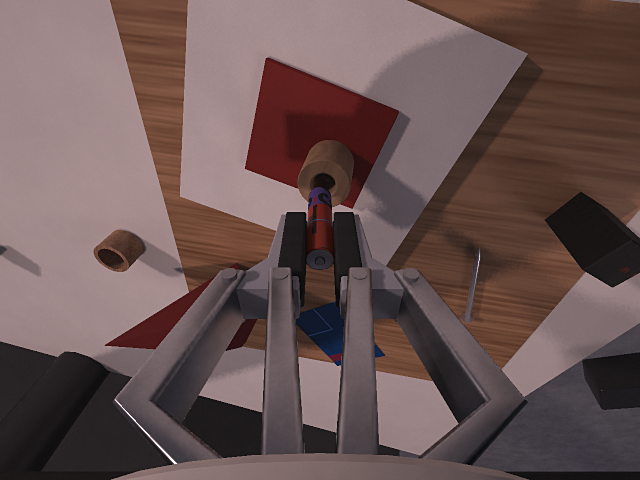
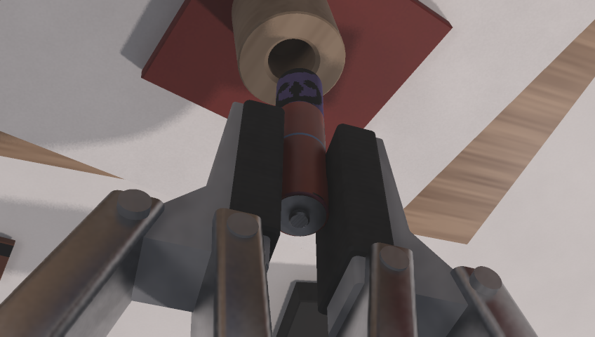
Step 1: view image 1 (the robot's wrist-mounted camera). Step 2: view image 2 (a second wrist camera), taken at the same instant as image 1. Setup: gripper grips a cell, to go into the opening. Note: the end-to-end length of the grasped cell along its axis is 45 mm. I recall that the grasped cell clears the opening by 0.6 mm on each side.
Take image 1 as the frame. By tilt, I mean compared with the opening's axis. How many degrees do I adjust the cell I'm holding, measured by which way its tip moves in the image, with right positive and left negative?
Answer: 8.2°
